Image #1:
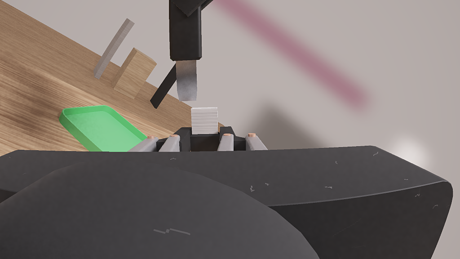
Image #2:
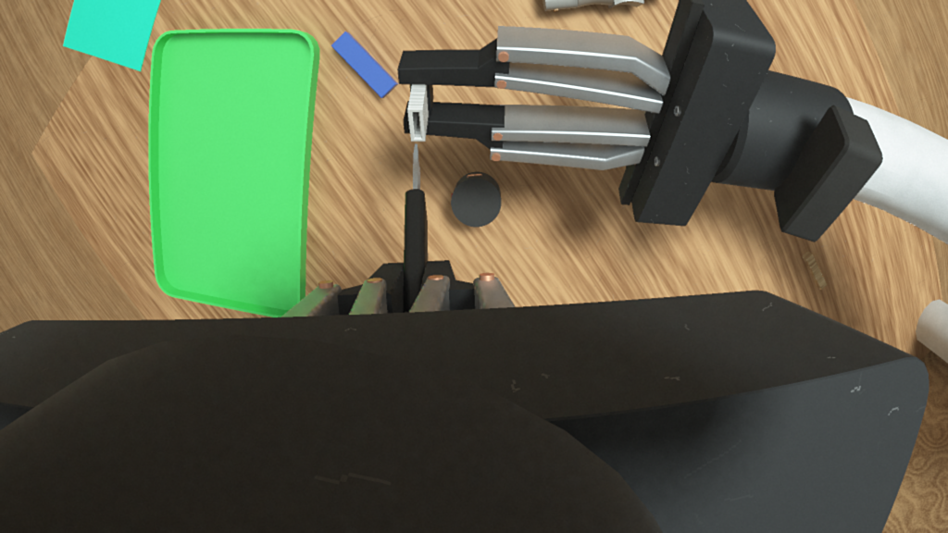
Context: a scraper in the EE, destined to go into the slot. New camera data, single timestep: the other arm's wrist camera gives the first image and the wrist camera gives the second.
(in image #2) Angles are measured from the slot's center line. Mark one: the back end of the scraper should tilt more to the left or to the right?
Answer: left
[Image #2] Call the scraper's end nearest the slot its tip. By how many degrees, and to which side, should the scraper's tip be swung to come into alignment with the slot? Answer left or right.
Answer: 4.5 degrees, right
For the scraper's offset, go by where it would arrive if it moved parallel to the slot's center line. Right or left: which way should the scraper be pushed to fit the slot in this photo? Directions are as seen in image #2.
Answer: It should be pushed to the left.
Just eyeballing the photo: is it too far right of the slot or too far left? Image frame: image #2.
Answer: It's too far right.
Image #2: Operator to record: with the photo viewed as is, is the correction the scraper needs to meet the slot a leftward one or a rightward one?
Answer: Leftward
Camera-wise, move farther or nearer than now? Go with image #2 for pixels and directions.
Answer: Nearer
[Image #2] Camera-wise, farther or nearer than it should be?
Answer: Farther
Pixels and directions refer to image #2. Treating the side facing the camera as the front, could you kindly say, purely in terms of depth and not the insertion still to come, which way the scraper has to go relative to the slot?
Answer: Toward the front
